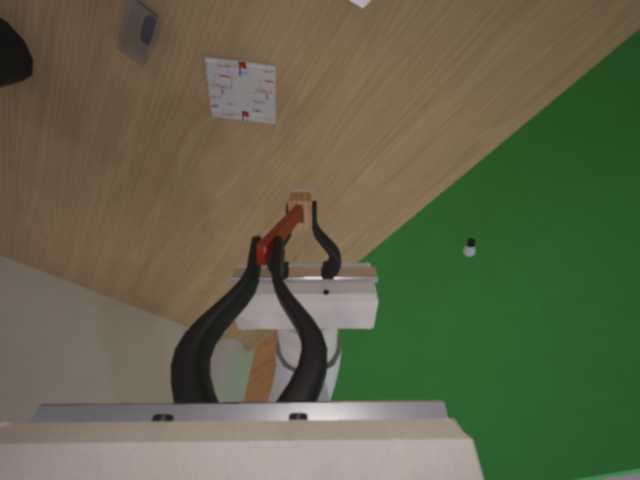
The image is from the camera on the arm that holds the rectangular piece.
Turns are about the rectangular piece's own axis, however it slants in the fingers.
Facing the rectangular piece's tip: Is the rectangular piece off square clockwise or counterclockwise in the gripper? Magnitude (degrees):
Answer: 8 degrees counterclockwise
